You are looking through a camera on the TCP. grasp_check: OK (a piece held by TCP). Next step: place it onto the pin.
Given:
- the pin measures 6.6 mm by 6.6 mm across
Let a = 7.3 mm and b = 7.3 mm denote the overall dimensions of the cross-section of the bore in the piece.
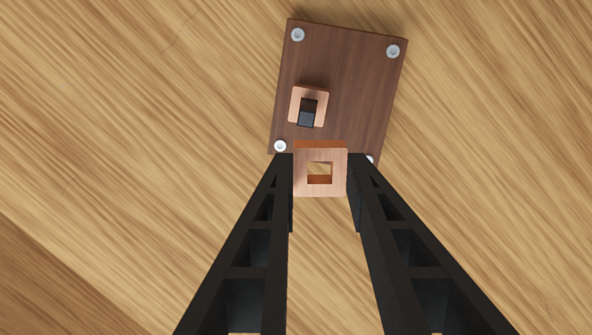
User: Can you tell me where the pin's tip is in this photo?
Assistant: (306, 119)

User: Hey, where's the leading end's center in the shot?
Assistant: (318, 163)

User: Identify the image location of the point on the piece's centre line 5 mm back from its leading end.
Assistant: (319, 169)

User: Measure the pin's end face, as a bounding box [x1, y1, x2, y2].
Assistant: [298, 111, 314, 127]

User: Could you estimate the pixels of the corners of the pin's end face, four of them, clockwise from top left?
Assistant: (300, 111), (314, 113), (311, 127), (298, 124)

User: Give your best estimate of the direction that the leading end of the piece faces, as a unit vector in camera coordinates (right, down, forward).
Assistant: [0.00, -0.39, 0.92]

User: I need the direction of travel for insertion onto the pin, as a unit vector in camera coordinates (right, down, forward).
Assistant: [0.06, -0.35, 0.94]

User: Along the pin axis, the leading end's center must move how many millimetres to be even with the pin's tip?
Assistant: Can't tell exactly from nearly end-on: about 25 to 43 mm. A side view would help.

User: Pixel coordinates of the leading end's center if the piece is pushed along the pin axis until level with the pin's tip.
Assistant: (319, 130)

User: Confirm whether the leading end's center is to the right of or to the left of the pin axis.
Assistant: Right

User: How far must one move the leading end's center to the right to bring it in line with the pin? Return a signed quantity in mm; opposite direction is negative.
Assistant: -5

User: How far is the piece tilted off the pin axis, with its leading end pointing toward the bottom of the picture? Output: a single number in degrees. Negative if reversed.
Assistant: -2

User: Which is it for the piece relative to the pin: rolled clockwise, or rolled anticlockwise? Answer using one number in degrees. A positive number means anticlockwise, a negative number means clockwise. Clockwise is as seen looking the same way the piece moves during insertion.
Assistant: +9

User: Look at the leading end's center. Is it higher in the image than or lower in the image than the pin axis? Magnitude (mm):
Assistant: Lower, 4 mm

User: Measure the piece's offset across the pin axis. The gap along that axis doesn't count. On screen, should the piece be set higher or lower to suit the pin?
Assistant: higher
